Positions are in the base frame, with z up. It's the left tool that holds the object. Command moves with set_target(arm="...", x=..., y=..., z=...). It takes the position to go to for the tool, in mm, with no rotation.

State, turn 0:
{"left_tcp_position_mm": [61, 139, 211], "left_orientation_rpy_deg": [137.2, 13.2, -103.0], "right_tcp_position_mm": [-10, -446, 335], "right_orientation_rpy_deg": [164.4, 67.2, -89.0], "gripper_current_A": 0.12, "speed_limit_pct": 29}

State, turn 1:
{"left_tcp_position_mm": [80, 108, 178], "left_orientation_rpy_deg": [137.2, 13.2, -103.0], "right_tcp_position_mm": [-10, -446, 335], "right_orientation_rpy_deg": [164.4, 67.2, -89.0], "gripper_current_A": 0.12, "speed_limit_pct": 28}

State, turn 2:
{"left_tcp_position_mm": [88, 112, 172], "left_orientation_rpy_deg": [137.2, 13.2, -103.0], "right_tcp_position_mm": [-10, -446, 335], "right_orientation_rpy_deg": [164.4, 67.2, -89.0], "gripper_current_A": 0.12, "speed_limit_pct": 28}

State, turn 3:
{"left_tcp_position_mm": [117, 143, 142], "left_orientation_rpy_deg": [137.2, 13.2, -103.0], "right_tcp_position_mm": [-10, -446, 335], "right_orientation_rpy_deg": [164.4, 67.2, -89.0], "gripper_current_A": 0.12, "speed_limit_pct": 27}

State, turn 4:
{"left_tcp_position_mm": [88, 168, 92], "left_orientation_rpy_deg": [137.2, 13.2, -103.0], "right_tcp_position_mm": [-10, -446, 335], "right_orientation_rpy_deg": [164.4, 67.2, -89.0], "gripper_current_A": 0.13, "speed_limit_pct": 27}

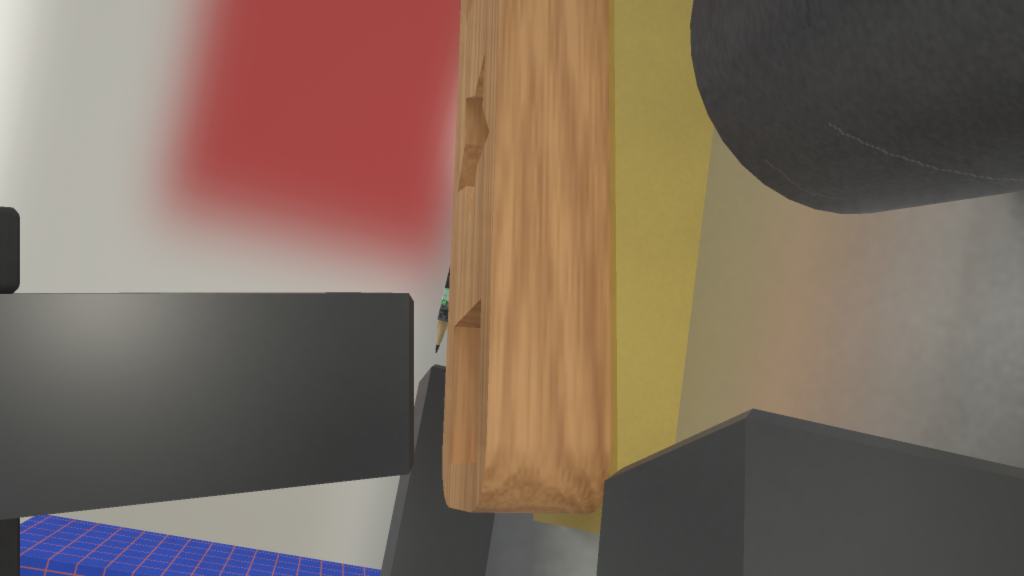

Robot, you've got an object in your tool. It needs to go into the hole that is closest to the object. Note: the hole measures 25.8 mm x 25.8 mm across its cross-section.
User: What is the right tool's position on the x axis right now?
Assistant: -10 mm
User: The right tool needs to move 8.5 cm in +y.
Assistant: set_target(arm="right", x=-10, y=-361, z=335)
